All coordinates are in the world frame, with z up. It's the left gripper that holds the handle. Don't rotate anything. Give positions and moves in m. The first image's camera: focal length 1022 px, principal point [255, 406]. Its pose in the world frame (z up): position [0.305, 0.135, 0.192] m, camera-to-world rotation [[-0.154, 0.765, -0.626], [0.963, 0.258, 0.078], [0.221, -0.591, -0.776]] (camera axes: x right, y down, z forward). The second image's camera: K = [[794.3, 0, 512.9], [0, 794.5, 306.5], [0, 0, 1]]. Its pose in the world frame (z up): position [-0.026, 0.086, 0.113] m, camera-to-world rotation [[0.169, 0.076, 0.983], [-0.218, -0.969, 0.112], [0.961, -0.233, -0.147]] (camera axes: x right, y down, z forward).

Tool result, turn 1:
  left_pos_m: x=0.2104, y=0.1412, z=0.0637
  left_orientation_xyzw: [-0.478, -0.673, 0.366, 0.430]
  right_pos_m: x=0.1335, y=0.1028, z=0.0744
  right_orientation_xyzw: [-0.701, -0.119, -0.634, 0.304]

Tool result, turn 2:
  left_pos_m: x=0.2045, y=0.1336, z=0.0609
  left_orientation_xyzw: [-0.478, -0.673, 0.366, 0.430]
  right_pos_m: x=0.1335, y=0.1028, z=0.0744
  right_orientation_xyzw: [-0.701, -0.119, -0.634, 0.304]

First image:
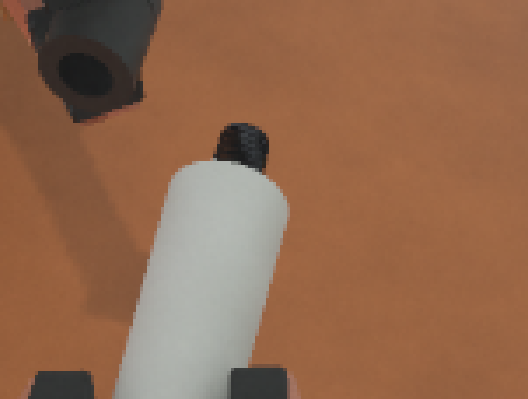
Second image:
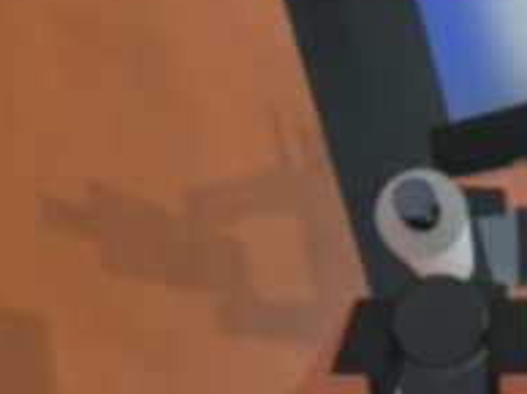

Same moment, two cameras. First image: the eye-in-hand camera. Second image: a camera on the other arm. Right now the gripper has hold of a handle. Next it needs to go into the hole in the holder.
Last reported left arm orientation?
[-0.478, -0.673, 0.366, 0.430]

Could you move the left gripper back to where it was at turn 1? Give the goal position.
x=0.2104, y=0.1412, z=0.0637
